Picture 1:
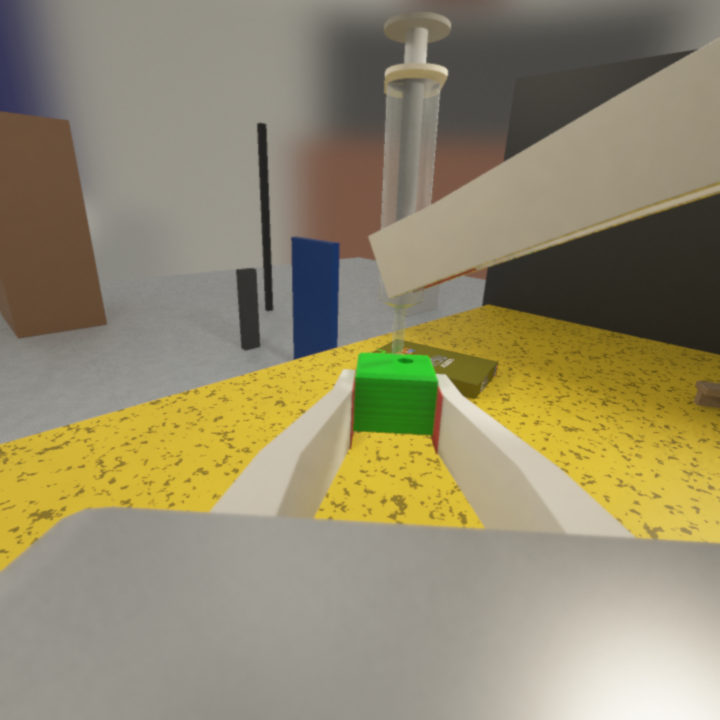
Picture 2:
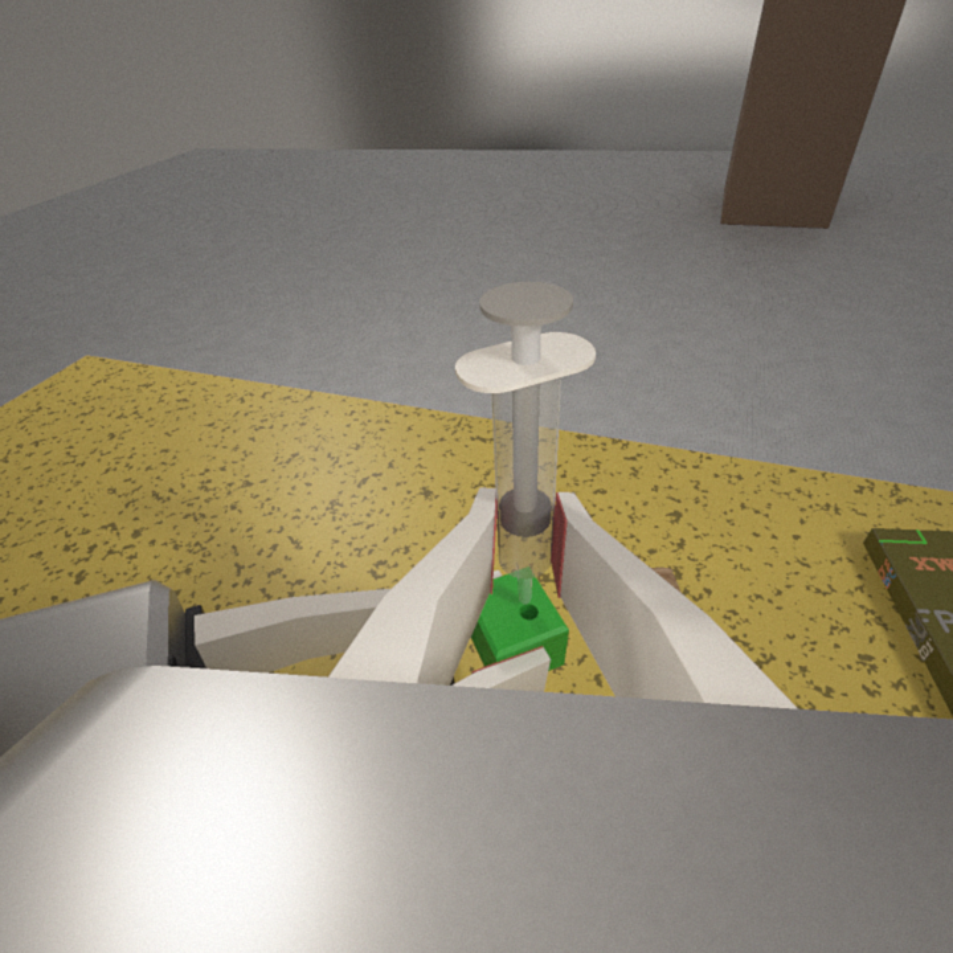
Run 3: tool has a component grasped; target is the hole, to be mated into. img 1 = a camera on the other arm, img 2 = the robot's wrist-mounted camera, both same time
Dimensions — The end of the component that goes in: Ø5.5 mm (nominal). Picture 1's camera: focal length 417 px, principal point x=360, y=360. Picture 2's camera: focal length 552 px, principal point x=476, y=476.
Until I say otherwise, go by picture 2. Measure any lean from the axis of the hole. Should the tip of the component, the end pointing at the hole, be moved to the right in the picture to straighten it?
No
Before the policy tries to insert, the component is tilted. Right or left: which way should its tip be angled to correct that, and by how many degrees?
Left, 2 degrees
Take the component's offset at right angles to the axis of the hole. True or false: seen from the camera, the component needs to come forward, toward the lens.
True
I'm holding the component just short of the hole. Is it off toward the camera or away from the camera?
It's off away from the camera.
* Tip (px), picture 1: x=397, y=353
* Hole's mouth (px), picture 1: x=405, y=360
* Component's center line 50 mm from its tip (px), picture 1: x=404, y=227
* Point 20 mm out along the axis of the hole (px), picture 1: x=409, y=313
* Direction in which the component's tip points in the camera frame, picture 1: [-0.03, 0.94, 0.34]
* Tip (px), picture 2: x=524, y=599
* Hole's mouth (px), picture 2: x=528, y=611
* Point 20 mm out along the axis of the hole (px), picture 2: x=530, y=576
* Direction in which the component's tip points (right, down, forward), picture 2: [0.05, 0.76, 0.65]
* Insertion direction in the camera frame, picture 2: [0.03, 0.76, 0.65]
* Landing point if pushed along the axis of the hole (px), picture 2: x=524, y=604
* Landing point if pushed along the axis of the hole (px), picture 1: x=396, y=360
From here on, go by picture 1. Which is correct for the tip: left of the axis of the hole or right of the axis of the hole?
Left
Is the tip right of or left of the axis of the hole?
Left
